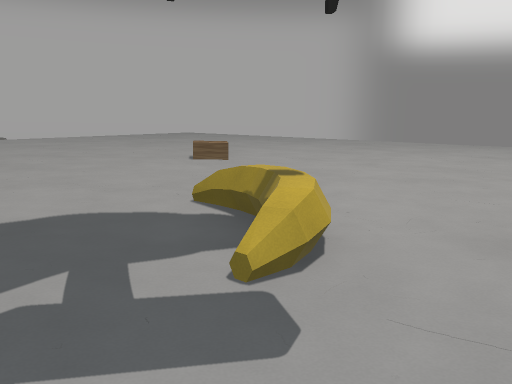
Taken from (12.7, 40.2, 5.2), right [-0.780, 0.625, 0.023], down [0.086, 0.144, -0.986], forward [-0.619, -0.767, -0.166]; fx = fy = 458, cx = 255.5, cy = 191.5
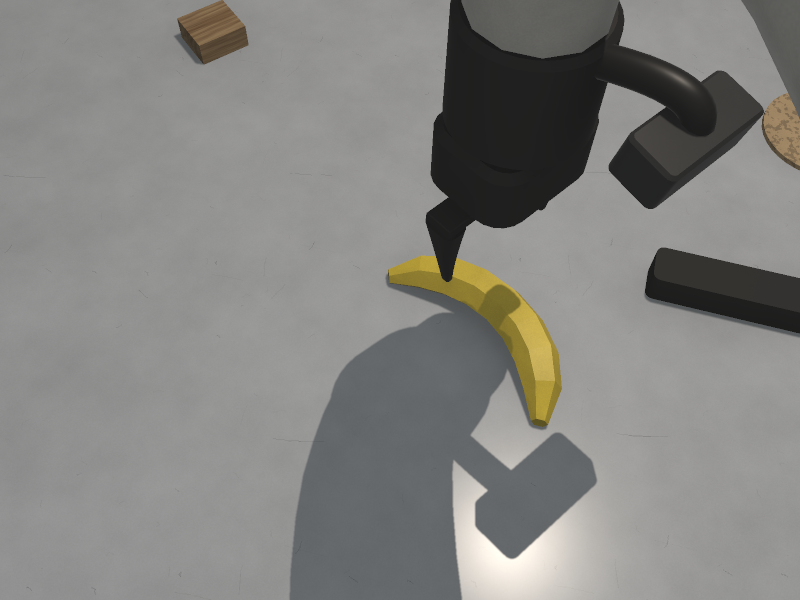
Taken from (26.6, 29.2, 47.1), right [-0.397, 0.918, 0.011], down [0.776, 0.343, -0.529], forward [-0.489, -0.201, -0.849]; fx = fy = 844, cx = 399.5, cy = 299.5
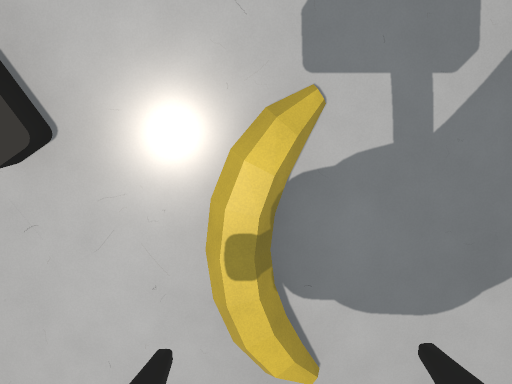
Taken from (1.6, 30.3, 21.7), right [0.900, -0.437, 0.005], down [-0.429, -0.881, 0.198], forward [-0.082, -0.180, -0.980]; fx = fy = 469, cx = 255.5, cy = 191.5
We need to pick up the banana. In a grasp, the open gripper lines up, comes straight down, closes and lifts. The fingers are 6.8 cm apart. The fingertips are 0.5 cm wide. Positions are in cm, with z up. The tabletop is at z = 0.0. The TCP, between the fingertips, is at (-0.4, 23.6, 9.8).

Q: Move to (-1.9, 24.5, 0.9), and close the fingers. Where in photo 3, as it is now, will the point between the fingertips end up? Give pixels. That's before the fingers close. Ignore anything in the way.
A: (239, 247)

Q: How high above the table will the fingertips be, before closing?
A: 0.9 cm

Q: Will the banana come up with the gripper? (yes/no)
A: yes

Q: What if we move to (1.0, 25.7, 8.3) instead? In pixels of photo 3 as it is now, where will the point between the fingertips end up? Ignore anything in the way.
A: (301, 247)

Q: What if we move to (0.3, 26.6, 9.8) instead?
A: (267, 249)
